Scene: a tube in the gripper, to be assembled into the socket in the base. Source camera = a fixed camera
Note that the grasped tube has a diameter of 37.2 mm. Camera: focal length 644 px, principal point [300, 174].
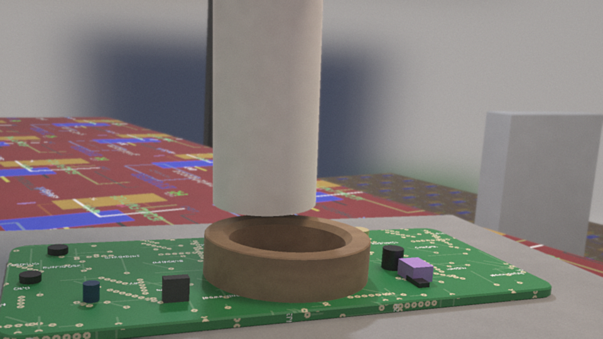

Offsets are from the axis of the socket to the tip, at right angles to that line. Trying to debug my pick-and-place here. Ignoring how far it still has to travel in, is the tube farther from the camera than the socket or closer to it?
Farther
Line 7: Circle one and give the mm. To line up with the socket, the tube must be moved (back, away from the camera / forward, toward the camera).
Forward, toward the camera, 28 mm
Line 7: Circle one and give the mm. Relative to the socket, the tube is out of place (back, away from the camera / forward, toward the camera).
Back, away from the camera, 28 mm
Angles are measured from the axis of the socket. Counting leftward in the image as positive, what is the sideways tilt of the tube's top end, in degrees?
2°
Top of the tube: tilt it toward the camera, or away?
Away
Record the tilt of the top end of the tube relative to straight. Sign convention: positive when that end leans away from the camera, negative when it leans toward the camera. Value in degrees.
-3°
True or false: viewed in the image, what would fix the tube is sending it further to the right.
True
